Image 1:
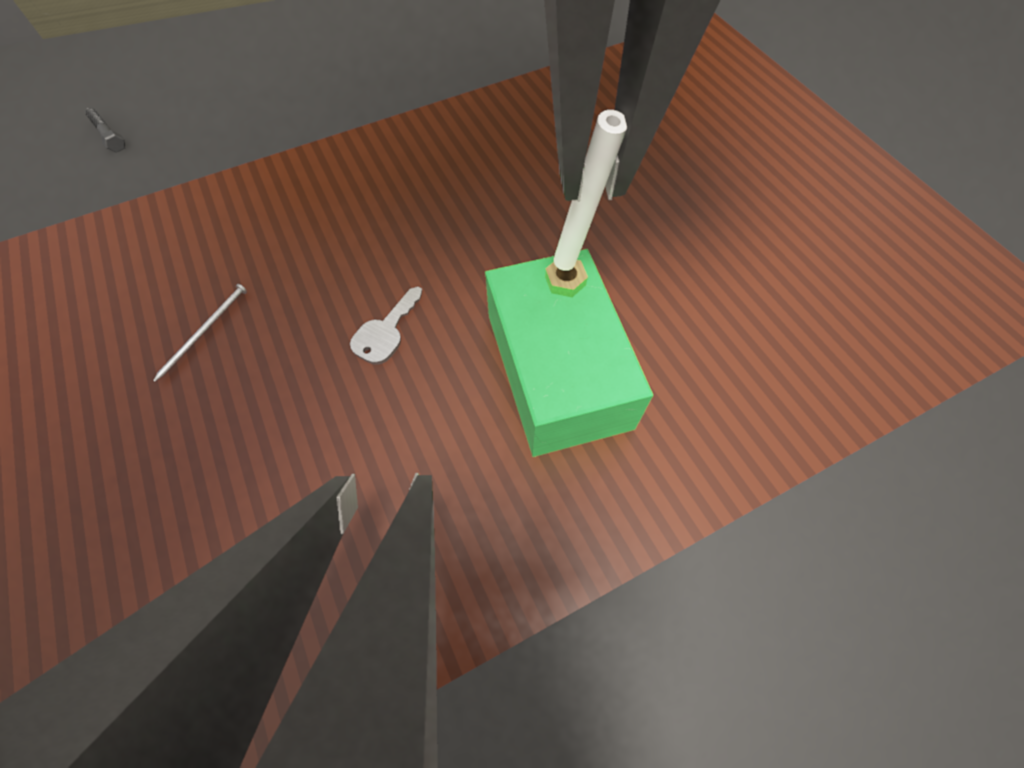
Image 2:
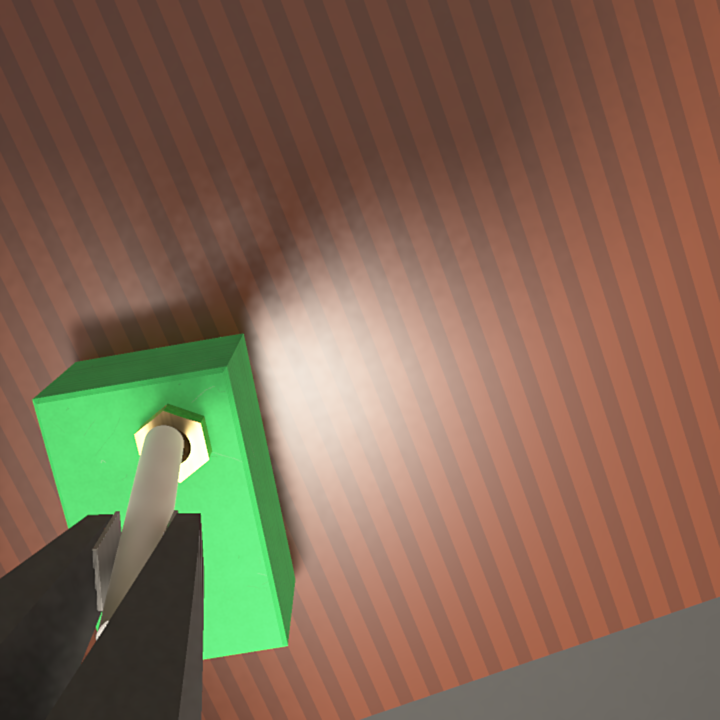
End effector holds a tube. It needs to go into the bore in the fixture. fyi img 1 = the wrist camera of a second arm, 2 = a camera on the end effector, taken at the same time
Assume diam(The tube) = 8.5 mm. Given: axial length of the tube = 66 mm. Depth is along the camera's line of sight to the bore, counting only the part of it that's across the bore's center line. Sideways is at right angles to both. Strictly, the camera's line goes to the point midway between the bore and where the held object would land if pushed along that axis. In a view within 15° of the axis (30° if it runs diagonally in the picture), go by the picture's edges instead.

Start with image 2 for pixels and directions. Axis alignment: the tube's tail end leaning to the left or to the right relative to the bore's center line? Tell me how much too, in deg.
8° right
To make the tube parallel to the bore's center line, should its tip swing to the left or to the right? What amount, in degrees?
8° right
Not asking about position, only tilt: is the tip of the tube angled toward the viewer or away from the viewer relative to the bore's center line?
toward
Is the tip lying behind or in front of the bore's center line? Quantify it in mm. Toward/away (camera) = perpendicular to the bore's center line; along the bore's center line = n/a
1.7 mm in front
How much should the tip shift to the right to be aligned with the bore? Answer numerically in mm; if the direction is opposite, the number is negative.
+1.9
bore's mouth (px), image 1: (566, 272)
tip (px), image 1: (564, 260)
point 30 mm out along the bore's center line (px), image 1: (574, 216)
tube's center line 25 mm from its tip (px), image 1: (579, 218)
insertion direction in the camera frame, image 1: [0.01, 0.46, 0.89]
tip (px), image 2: (163, 443)
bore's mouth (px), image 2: (171, 447)
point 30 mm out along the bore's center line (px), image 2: (140, 503)
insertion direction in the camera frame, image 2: [-0.01, -0.26, 0.97]
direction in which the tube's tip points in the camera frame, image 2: [-0.12, -0.35, 0.93]
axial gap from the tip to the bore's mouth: 4.3 mm
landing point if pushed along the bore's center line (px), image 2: (167, 436)
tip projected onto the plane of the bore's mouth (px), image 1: (563, 268)
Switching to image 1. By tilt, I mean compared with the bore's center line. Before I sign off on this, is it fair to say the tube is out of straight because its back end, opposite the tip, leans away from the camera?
No
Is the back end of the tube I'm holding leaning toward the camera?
Yes.
